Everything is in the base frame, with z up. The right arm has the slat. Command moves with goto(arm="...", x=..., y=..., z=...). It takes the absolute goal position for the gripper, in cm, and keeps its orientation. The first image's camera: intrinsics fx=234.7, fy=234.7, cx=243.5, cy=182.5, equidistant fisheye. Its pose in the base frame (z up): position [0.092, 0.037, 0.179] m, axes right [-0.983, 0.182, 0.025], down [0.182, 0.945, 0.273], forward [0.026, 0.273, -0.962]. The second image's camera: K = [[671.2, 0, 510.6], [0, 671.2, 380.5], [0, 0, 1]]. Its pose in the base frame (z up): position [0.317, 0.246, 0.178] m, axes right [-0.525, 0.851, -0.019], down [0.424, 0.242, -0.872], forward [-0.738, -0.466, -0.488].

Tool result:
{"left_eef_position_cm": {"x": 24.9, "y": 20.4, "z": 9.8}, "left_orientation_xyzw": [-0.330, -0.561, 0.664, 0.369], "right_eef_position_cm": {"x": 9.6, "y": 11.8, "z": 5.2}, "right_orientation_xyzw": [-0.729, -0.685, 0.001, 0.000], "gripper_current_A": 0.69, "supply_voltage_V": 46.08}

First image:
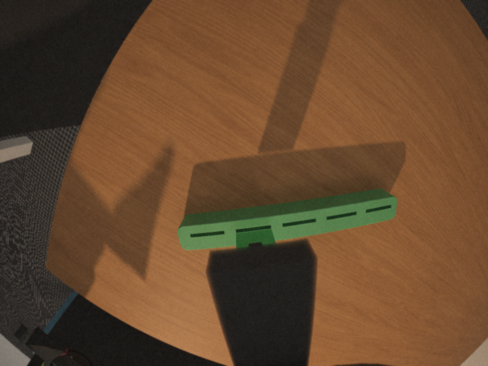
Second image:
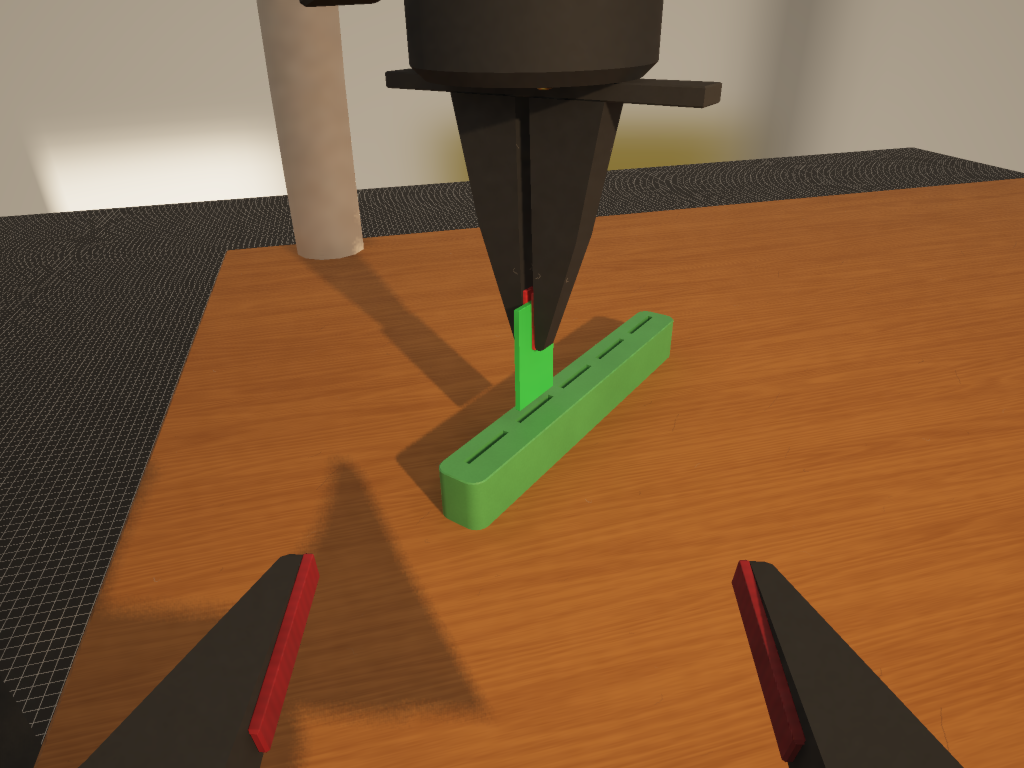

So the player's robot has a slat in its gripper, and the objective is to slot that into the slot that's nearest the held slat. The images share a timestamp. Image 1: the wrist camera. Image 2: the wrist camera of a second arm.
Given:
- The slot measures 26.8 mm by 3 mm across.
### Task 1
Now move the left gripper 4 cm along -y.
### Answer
goto(arm="left", x=24.9, y=16.4, z=9.8)

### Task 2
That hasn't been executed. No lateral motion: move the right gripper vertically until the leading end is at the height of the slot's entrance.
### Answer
goto(arm="right", x=9.6, y=11.8, z=4.6)

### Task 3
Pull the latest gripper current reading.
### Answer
0.69 A
